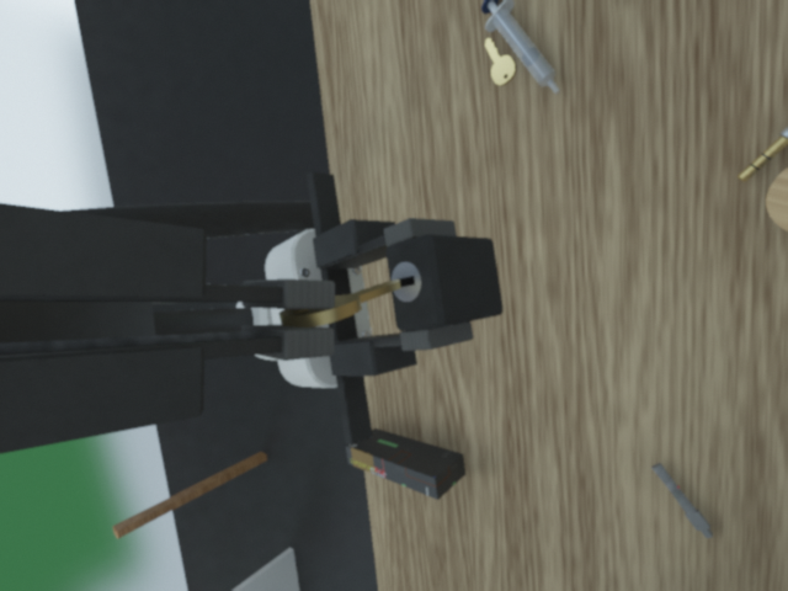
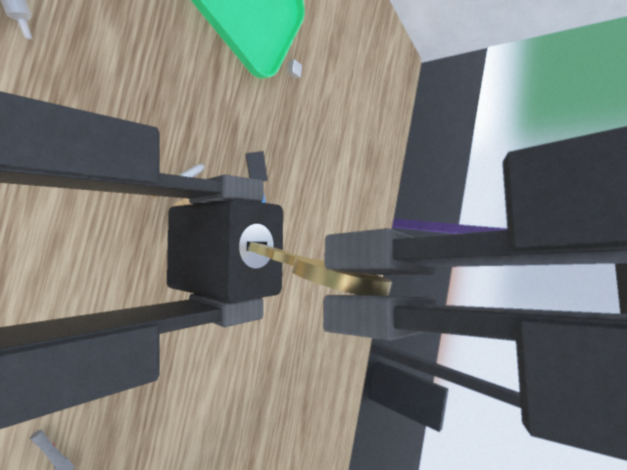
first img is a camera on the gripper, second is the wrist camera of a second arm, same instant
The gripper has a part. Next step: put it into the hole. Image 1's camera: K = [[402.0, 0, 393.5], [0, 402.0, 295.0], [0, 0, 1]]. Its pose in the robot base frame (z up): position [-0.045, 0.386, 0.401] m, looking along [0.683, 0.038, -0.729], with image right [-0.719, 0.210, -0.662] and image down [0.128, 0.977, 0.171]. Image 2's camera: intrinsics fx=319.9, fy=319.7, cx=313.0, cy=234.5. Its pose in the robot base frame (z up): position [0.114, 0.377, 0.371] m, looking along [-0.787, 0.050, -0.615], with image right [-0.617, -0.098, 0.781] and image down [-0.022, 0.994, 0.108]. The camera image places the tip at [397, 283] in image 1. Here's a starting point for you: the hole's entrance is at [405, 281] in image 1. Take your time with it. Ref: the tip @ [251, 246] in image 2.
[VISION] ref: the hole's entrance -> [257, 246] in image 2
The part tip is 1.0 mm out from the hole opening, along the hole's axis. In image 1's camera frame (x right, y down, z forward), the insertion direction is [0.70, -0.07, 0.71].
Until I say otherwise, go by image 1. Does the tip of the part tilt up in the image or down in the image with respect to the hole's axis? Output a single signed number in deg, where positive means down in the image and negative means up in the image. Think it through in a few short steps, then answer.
Tip at [397, 283]
30 mm back along its center line: [330, 306]
If it were straight, that would be at [326, 288]
The difference has a component of 19.1 px down in the image
At about 3.41 px/mm, that's 19.1 / 3.41 = 5.6 mm
Its tail end leans asin(5.6 / 30) = 11° that way, so its tip points up in the image
Answer: -11

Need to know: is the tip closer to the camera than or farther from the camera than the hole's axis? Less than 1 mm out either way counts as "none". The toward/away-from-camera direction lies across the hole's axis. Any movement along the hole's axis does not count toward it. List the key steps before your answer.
Image 1: tip at [397, 283], hole at [405, 281]
Image 2: tip at [251, 246], hole at [257, 246]
Let g be the gap along the axis, d the offset away from image 1's camera, and s the offset downward in image 1
s ≈ 0.2 mm
In image 1 it looks 2.8 mm out along the axis: 0.68 g + 0.74 d = 2.8
In image 2 it looks -1.6 mm out along the axis: 0.65 g - 0.76 d - 0.05 s = -1.6
Solving: g = 1.0 mm, d = 2.9 mm
Answer: farther

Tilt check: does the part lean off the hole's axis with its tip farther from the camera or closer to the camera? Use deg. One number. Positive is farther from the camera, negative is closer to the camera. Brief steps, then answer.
If it were straight, the part would be seen about 44° from end-on
It's seen about 44° from end-on
Its tail end leans 44 - 44 = 0°
Answer: 0

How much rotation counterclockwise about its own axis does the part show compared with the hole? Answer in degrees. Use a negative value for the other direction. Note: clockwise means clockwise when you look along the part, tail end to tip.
-7
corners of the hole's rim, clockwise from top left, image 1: [396, 279], [414, 275], [415, 284], [397, 288]
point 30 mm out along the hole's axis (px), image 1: [335, 286]
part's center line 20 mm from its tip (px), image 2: [299, 262]
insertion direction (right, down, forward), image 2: [-0.77, 0.00, 0.63]
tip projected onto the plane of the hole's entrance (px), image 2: [249, 246]
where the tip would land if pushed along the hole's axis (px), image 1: [399, 283]
